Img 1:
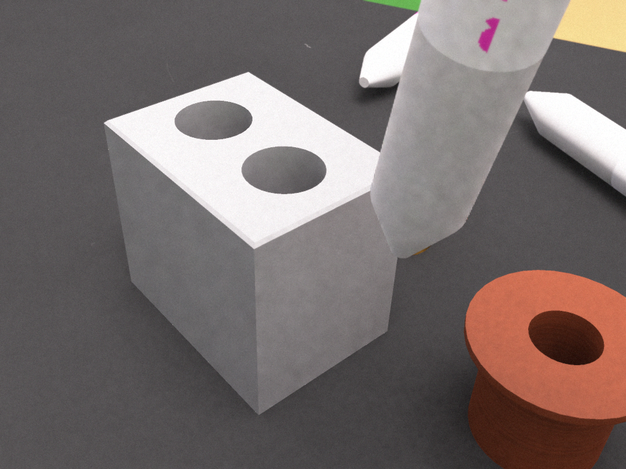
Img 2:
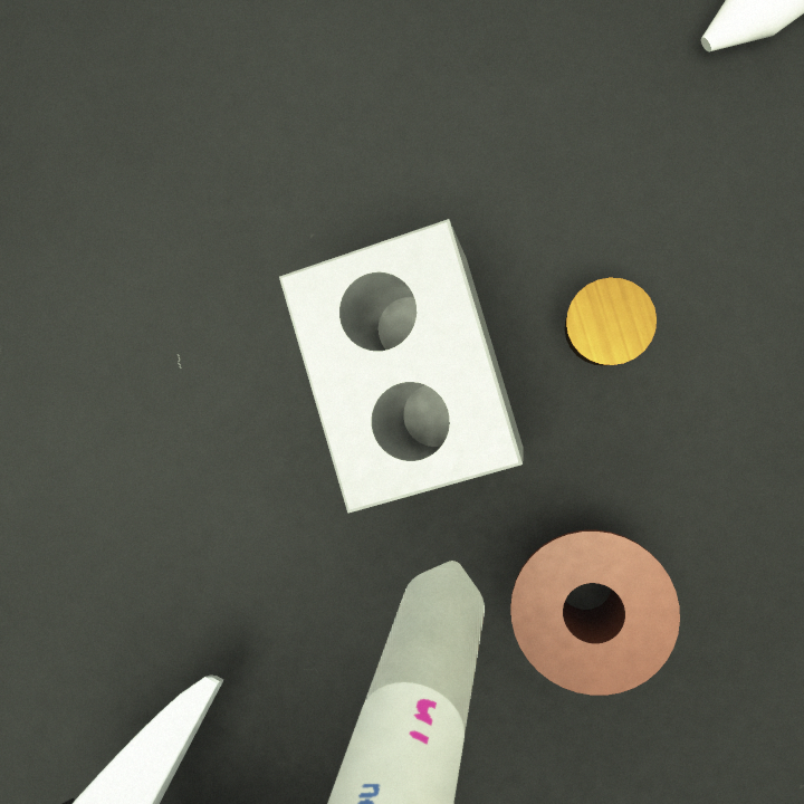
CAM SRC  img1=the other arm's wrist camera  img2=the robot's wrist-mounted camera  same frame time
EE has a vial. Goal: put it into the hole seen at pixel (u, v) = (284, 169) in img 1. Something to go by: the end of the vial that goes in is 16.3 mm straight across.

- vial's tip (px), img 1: [401, 248]
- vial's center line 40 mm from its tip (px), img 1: [463, 80]
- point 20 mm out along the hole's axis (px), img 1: [284, 79]
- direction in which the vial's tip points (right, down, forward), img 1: [-0.11, 0.57, 0.81]
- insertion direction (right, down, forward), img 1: [-0.03, 0.77, 0.63]
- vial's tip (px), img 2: [453, 569]
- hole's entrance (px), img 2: [410, 421]
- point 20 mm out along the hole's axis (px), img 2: [394, 425]
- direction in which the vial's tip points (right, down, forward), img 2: [0.19, -0.29, 0.94]
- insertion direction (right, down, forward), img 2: [0.16, -0.01, 0.99]
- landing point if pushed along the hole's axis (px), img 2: [453, 568]
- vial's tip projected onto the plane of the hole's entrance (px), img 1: [401, 251]
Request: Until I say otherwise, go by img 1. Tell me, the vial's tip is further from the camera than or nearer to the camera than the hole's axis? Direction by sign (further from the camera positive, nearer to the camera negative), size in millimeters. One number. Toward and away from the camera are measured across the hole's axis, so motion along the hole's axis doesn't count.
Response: -23.7
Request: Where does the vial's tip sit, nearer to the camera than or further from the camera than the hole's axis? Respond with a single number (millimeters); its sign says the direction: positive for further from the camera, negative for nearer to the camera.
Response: -23.7
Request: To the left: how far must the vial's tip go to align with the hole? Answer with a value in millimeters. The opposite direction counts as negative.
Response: +23.2
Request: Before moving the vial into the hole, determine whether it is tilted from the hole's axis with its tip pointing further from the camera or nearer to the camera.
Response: further
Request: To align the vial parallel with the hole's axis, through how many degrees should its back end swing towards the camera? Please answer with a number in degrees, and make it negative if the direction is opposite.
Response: -15
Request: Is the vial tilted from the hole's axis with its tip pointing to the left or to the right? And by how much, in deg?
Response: left, 5 degrees
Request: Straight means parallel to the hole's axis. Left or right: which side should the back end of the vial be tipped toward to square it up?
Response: Left
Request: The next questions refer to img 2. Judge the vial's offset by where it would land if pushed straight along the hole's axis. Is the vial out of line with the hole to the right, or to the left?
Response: right
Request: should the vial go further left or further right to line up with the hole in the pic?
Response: further left
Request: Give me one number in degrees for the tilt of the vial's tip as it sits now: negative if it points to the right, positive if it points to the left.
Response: -2°
